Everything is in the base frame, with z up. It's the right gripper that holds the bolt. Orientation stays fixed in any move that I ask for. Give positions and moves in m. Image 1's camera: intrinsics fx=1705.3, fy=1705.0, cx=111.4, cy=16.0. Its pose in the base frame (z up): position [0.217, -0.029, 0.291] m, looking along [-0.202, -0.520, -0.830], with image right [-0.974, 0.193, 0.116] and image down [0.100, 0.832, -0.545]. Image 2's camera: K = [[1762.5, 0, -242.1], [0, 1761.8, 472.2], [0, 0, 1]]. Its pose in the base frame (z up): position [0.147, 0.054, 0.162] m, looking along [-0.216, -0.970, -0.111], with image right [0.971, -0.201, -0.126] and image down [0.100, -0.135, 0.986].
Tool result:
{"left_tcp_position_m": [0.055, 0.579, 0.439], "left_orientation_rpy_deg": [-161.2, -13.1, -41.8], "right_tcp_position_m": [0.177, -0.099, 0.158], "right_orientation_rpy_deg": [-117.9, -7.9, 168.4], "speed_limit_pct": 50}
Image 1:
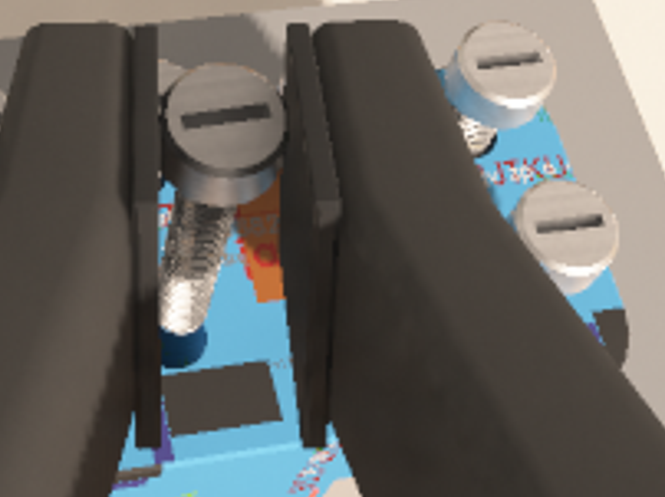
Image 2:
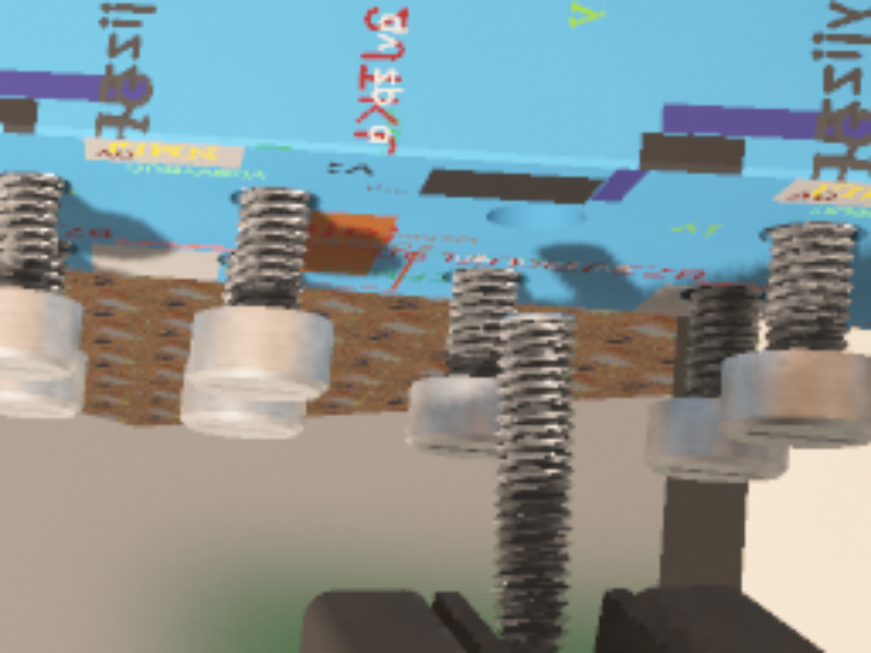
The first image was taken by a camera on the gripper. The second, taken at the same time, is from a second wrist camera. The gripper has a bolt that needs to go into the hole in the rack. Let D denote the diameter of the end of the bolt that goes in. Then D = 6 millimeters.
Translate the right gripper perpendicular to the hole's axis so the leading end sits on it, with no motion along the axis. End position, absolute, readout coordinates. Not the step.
[0.176, -0.099, 0.158]
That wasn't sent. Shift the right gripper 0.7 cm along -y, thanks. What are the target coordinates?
[0.177, -0.106, 0.158]
